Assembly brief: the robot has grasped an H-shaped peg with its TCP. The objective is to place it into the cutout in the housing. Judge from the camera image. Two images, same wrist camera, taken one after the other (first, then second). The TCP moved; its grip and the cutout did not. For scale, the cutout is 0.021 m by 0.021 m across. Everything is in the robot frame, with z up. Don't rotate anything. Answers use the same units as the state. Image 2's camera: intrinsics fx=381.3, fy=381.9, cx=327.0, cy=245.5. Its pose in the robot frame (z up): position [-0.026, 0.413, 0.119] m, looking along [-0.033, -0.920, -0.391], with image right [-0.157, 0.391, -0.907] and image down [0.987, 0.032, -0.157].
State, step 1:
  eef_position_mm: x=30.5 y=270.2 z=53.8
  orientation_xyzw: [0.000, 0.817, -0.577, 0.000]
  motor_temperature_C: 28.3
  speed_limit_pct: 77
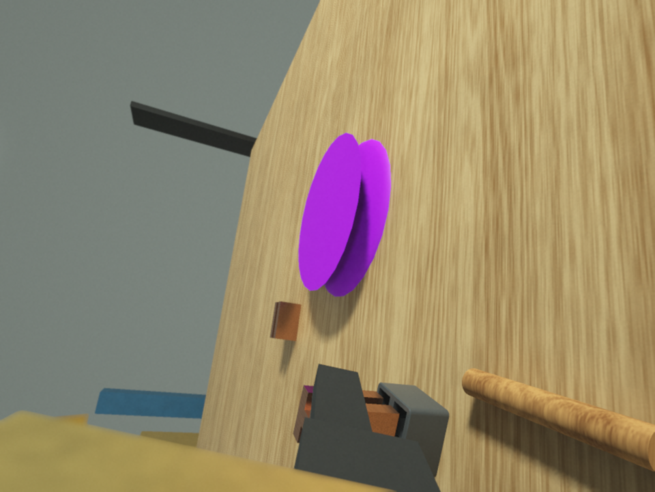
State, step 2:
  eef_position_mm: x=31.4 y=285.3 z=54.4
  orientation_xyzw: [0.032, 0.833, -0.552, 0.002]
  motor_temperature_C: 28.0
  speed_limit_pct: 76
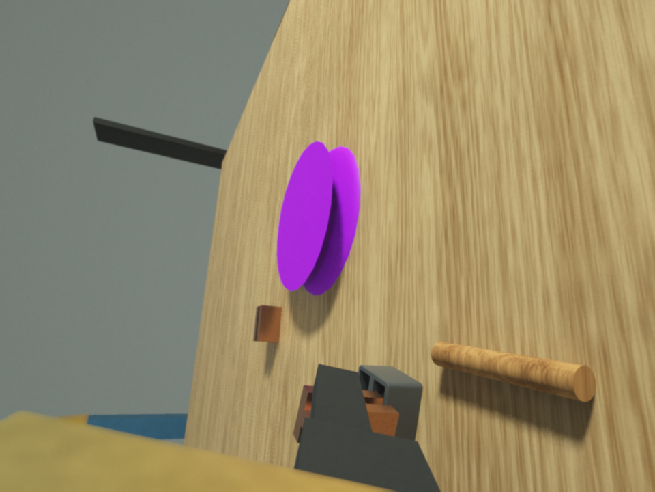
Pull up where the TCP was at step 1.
x=30.5 y=270.2 z=53.8

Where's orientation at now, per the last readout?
[0.032, 0.833, -0.552, 0.002]
